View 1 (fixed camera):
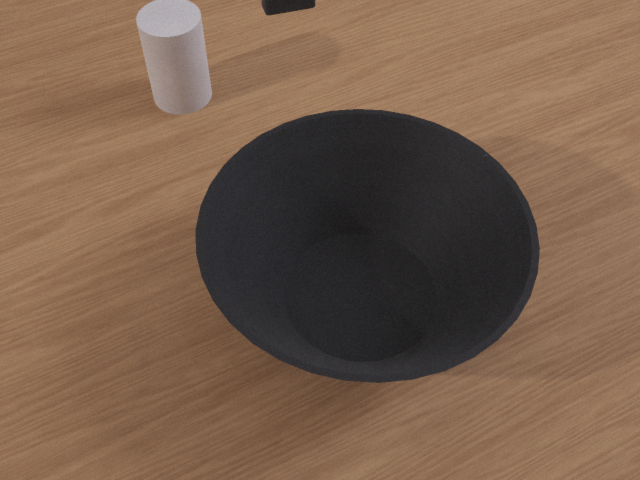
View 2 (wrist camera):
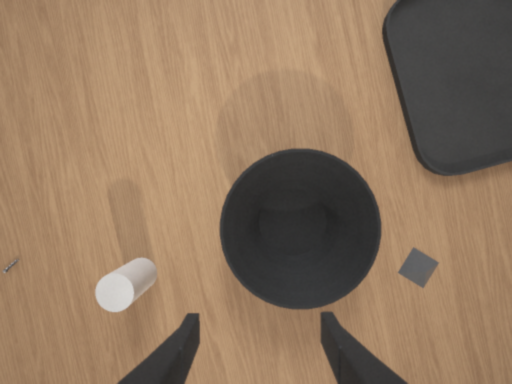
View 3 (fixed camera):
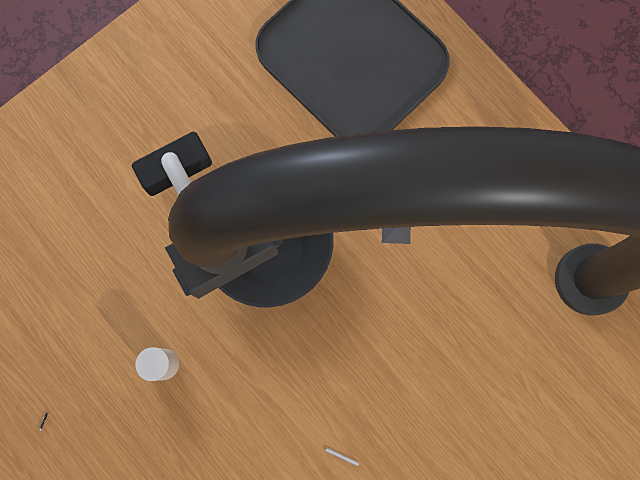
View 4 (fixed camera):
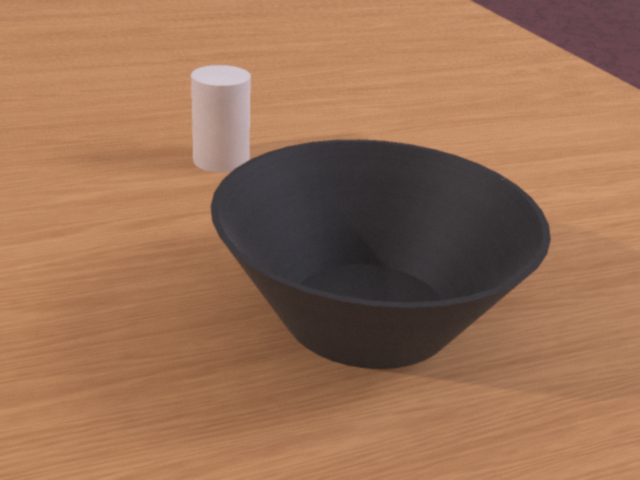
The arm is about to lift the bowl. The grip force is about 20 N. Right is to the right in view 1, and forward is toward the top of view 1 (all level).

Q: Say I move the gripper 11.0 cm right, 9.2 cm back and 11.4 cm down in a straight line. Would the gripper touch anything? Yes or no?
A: No
